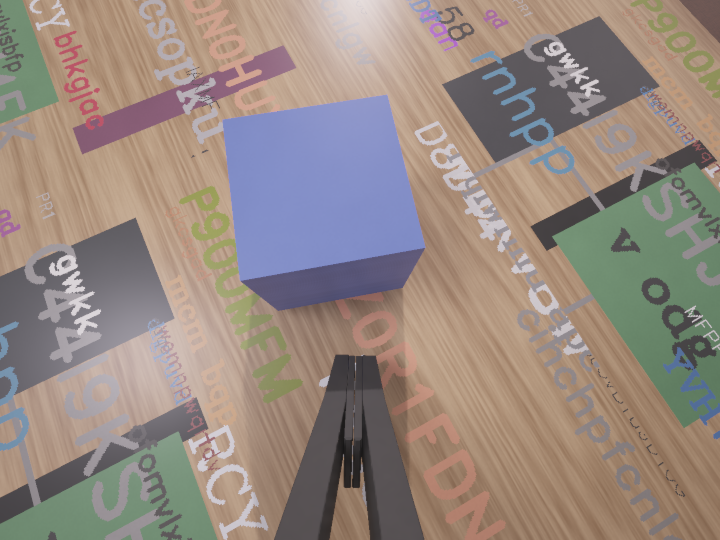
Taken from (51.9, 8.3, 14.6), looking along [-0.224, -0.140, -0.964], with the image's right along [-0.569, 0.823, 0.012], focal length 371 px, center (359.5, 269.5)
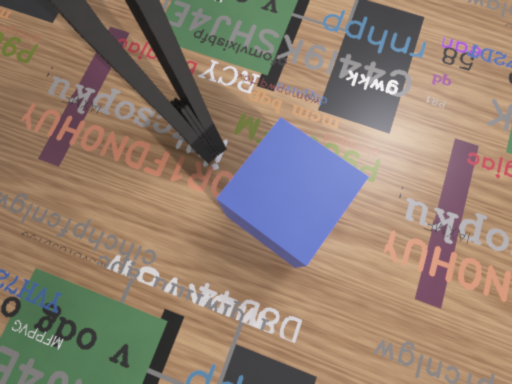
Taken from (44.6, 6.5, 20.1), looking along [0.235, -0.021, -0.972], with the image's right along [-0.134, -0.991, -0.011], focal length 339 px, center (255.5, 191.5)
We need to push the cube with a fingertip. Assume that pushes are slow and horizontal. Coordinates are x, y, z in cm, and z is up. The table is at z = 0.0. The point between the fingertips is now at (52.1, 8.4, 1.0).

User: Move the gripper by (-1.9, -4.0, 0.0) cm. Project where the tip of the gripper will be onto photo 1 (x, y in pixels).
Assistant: (297, 270)

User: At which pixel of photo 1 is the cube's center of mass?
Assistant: (325, 216)

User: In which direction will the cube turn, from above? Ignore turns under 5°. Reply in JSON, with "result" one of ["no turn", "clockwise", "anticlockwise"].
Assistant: {"result": "clockwise"}
